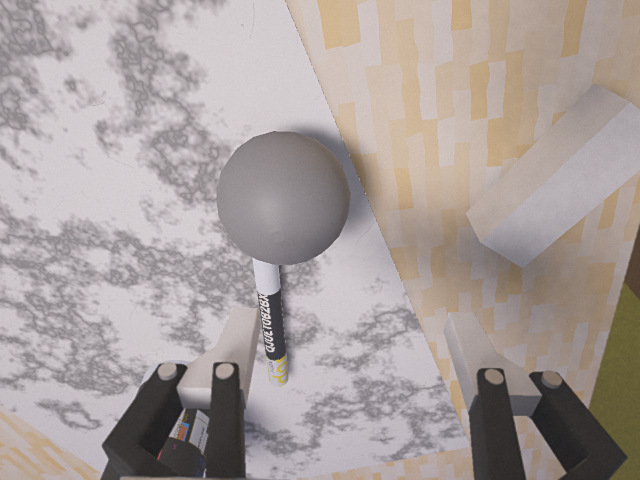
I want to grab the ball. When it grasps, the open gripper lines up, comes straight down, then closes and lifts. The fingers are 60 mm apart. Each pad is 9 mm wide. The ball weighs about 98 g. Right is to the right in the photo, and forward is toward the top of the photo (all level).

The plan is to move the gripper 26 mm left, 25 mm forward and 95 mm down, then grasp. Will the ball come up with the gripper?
No

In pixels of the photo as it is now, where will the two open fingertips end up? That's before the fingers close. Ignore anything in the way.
(228, 134) and (354, 137)

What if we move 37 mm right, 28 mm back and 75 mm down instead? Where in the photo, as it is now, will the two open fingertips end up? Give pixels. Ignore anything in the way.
(357, 250) and (476, 253)

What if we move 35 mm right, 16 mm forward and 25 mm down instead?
(366, 235) and (539, 238)

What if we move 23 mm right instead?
(330, 319) and (517, 323)

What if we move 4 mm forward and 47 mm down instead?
(274, 227) and (421, 230)

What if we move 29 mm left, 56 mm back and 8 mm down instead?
(204, 399) and (348, 402)

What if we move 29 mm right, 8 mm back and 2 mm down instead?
(347, 332) and (526, 336)

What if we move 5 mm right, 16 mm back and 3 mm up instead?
(278, 357) and (455, 361)

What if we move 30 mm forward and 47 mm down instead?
(269, 170) and (431, 173)
